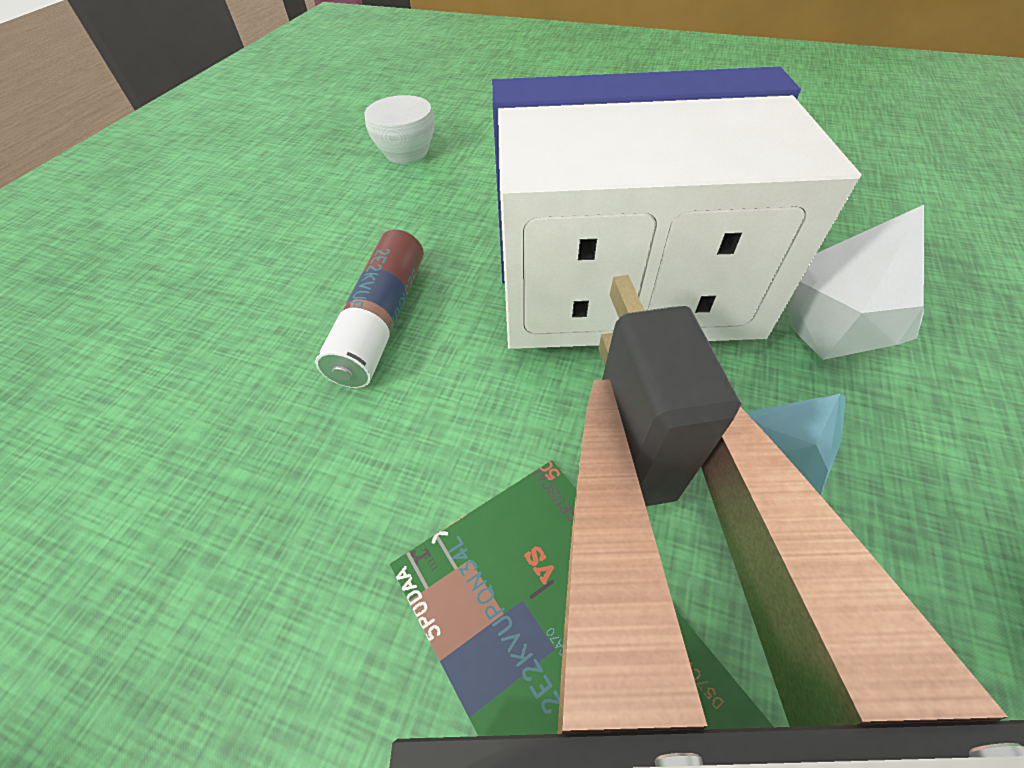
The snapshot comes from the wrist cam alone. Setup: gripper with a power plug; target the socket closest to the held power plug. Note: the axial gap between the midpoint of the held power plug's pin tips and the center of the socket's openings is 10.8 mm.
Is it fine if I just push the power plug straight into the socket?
Not yet. Swing the power plug's back end 7° to the left and 4° toward the viewer, pivoting on its tip. Shift the power plug 6 mm to the left and 4 mm toward the viewer. Then push it straight in.
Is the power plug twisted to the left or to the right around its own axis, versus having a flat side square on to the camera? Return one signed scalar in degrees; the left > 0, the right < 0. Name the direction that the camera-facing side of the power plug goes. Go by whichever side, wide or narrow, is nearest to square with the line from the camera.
-23
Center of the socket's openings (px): (583, 281)
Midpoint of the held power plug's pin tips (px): (611, 313)
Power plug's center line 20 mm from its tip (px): (634, 370)
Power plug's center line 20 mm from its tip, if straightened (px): (623, 369)
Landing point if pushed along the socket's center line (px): (606, 287)
